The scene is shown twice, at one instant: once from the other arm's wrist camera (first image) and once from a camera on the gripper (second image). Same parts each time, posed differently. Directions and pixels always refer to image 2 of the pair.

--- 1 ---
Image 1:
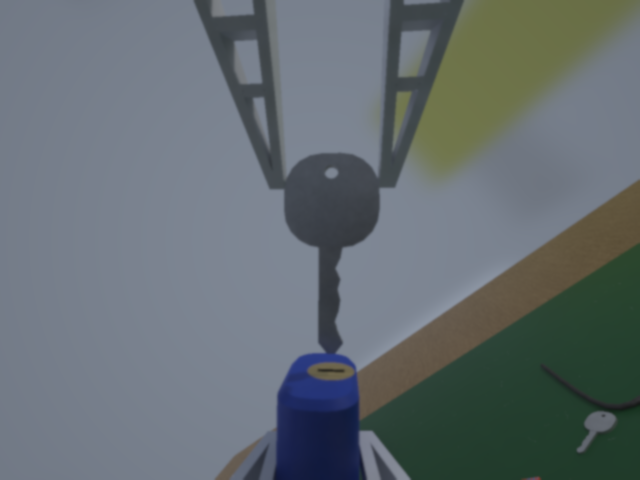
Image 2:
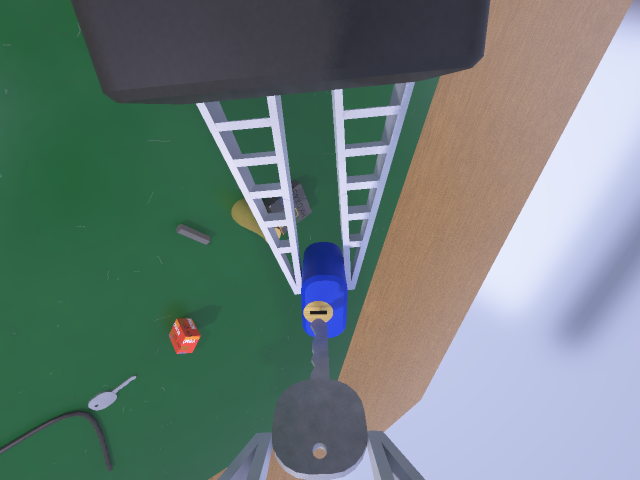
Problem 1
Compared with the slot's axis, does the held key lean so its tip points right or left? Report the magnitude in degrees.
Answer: 0°
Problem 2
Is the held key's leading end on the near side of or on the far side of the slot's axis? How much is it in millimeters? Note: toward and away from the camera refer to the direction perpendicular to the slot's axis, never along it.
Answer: 0.0 mm
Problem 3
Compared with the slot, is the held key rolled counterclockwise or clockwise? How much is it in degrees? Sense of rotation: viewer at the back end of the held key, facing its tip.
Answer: 0°
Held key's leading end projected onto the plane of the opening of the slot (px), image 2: (318, 312)

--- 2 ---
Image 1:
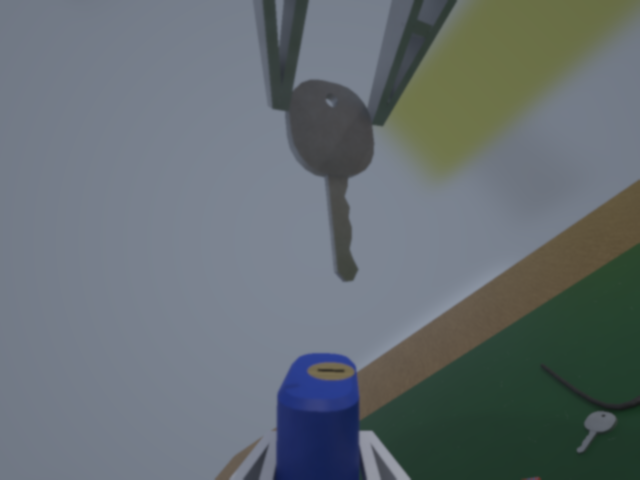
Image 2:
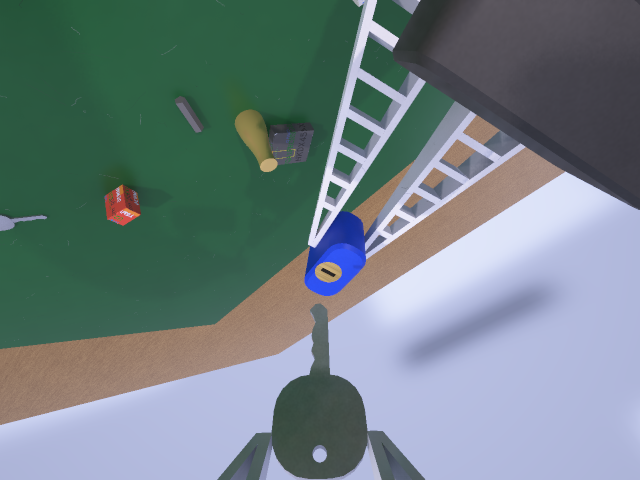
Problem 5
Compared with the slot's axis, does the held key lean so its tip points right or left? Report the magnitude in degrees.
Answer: 5° left
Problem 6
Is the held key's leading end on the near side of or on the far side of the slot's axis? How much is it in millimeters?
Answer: 4.3 mm to the near side
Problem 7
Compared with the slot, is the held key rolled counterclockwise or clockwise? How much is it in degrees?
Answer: 33° counterclockwise
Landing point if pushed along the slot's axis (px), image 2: (322, 265)

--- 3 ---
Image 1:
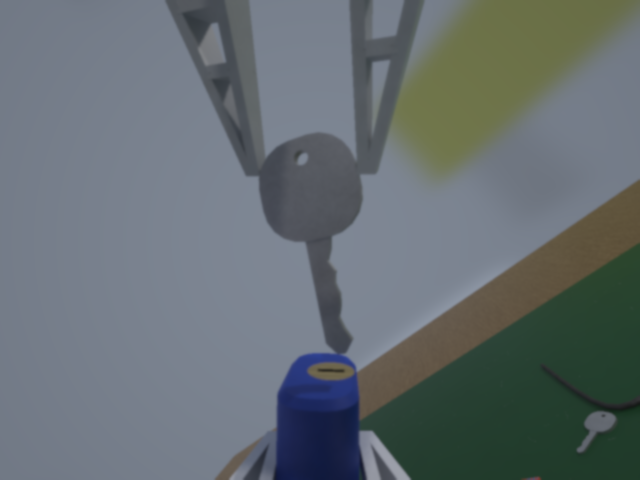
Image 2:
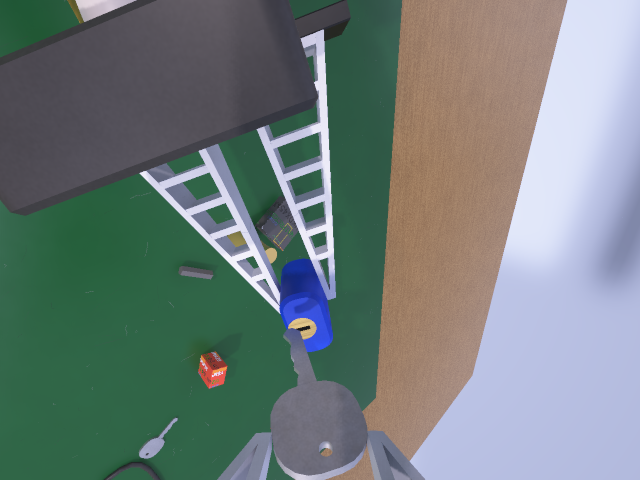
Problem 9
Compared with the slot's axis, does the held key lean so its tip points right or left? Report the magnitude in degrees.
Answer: 11° left
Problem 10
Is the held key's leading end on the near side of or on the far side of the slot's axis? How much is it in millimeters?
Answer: 6.8 mm to the near side
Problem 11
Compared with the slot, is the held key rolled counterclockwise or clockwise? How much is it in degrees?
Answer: 14° clockwise
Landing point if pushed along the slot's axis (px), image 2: (290, 318)

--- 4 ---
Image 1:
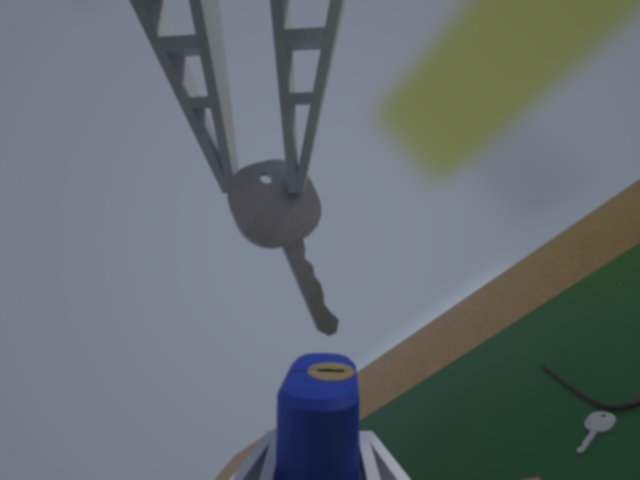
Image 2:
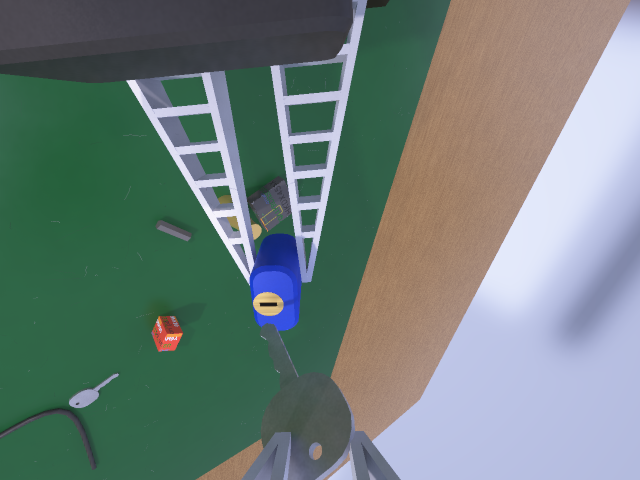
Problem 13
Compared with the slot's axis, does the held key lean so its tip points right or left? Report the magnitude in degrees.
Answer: 24° left
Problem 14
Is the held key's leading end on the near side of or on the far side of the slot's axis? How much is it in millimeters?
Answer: 3.6 mm to the far side
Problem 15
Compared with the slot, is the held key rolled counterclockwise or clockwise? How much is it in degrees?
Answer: 25° counterclockwise
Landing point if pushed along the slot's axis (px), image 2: (268, 310)
